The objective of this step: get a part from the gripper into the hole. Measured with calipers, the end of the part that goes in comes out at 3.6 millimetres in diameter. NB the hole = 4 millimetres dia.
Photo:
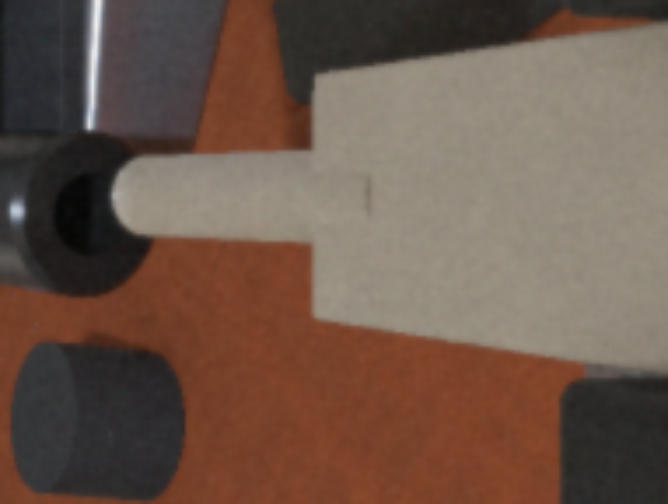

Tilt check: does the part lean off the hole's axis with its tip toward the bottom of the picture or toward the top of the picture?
down
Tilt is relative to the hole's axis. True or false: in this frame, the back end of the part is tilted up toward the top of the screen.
True
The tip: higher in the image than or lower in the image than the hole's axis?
higher
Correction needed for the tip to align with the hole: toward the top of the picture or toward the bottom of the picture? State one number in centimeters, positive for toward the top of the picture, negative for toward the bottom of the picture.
-0.10
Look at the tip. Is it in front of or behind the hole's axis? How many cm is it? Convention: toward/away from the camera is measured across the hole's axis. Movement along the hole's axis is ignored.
0.09 cm behind
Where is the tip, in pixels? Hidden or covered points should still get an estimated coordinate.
(145, 195)
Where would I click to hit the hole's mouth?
(90, 214)
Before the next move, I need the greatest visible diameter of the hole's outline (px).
84
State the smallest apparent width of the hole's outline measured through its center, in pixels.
73
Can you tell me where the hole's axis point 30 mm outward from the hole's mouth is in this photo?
(662, 262)
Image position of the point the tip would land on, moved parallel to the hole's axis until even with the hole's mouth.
(107, 193)
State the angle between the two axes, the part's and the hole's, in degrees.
1.9
